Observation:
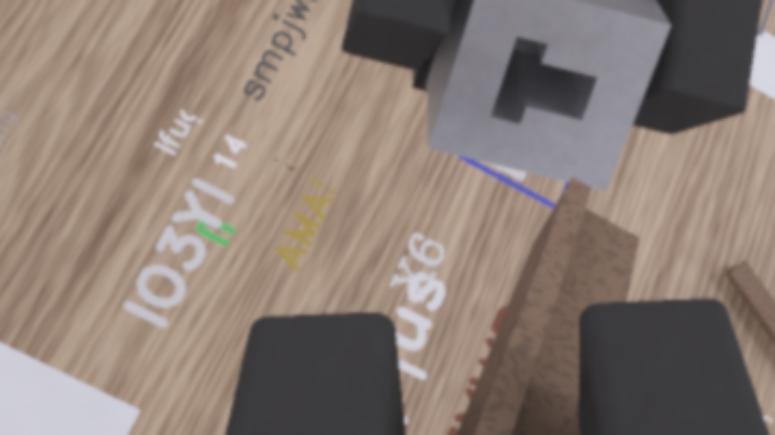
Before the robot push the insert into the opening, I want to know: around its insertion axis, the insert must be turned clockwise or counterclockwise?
Counterclockwise
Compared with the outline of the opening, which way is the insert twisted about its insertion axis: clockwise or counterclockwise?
It's twisted clockwise.
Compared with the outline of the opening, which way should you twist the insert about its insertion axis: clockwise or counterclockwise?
Twist it counterclockwise.
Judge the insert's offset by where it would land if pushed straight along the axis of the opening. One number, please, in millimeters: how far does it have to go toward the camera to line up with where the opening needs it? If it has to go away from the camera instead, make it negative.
+9 mm
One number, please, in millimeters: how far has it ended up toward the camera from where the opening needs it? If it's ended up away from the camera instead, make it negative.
-9 mm
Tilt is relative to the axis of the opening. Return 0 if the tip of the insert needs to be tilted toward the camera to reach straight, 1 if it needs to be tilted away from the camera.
0
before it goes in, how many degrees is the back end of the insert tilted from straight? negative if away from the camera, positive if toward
+9.0°
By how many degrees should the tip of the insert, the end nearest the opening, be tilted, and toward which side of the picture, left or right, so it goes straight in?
14.6° to the left
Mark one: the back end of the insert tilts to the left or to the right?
left
